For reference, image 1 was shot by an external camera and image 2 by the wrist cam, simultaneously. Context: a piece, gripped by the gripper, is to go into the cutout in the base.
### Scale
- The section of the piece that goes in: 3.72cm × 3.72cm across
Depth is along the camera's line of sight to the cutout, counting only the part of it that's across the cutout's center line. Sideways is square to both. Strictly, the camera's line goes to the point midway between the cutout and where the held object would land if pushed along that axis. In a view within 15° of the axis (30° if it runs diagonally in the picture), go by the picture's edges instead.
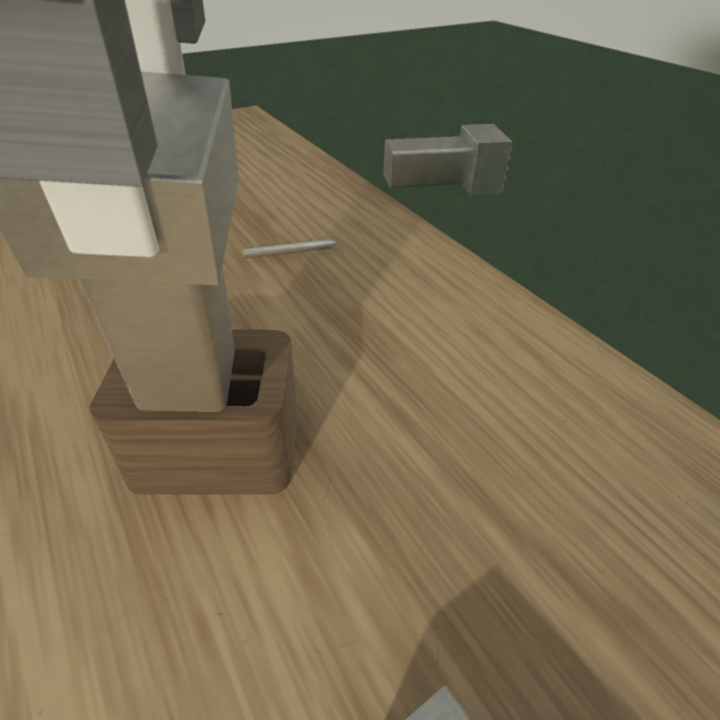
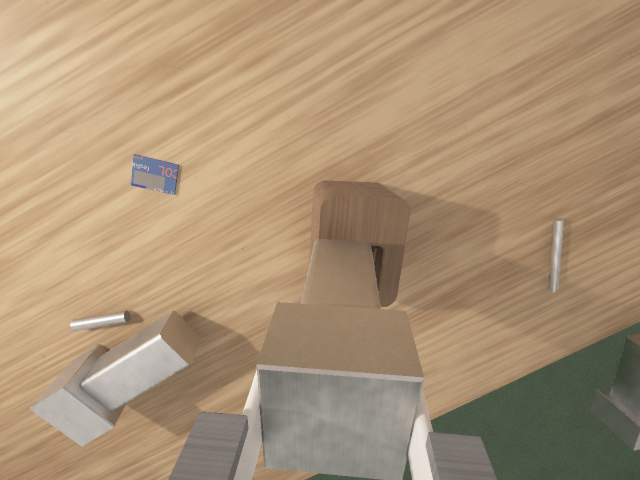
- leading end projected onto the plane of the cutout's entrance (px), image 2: x=338, y=257

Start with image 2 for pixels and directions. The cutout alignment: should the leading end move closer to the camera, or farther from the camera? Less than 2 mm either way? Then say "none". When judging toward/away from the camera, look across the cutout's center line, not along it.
farther

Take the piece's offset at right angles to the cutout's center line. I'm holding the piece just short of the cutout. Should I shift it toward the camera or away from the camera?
I should shift it away from the camera.
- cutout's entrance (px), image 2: x=355, y=270
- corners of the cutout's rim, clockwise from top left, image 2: x=331, y=245, x=384, y=246, x=378, y=293, x=327, y=293
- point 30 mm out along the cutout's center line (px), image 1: x=210, y=324
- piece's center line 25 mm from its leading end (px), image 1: x=177, y=337
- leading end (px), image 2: x=341, y=265
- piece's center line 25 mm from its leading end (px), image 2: x=340, y=285
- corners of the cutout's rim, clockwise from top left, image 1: x=190, y=348, x=266, y=348, x=255, y=404, x=170, y=404

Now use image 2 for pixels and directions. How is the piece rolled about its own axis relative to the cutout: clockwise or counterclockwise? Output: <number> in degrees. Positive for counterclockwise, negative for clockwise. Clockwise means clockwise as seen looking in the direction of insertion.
2

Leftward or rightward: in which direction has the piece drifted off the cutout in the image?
Leftward

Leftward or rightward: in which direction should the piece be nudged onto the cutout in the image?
Rightward
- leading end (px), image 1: x=187, y=374
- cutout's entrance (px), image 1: x=221, y=374
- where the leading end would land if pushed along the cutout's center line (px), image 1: x=193, y=395

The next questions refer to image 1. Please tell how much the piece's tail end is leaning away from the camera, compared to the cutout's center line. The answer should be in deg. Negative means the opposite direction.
-11
